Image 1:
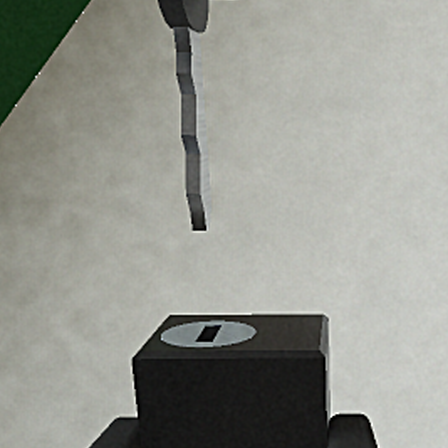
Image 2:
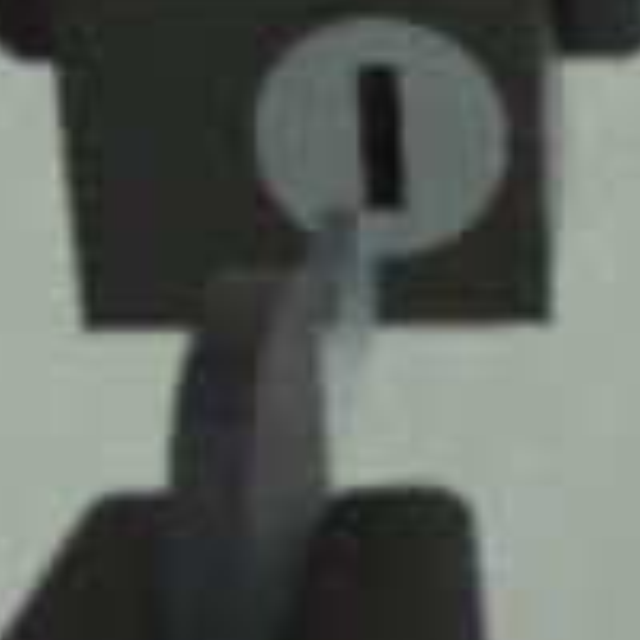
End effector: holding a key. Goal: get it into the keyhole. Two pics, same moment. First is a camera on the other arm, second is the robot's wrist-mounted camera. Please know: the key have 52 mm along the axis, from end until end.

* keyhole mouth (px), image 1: (208, 333)
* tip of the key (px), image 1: (201, 229)
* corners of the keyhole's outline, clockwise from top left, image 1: (205, 325), (221, 325), (212, 342), (195, 342)
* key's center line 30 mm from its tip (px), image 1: (185, 11)
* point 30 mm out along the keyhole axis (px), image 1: (194, 135)
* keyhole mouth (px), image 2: (381, 138)
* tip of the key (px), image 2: (354, 239)
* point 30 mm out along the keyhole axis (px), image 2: (328, 339)
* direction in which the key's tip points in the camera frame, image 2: [-0.08, -0.41, 0.91]
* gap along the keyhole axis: 16 mm
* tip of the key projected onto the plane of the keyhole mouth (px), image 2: (381, 138)
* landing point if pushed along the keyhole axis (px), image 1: (208, 333)
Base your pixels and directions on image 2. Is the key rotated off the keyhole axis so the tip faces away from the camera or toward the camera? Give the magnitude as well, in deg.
0°
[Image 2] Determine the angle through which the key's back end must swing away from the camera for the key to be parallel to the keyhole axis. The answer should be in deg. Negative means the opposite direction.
0
